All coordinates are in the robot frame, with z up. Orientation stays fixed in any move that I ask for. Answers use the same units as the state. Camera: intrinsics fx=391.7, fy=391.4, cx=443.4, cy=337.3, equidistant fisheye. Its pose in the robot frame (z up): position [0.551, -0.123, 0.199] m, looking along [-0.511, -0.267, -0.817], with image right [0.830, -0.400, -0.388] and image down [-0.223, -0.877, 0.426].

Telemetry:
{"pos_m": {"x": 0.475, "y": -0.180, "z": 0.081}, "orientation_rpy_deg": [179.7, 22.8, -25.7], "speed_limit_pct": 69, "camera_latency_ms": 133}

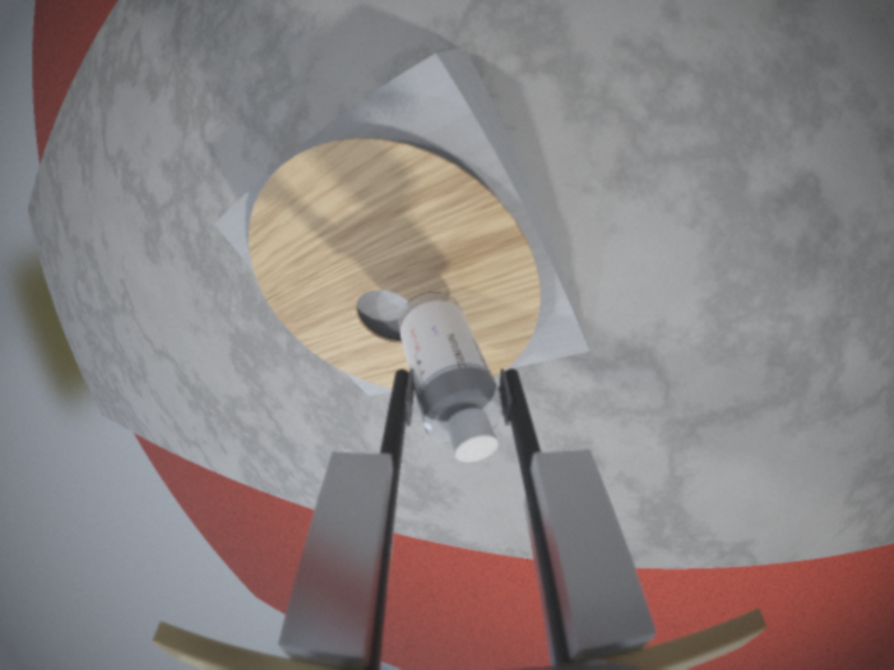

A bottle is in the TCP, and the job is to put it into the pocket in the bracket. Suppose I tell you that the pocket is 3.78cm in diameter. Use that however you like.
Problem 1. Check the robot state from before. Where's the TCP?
{"x": 0.475, "y": -0.180, "z": 0.081}
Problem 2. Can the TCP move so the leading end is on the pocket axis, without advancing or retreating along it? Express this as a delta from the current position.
{"x": -0.034, "y": -0.002, "z": -0.001}
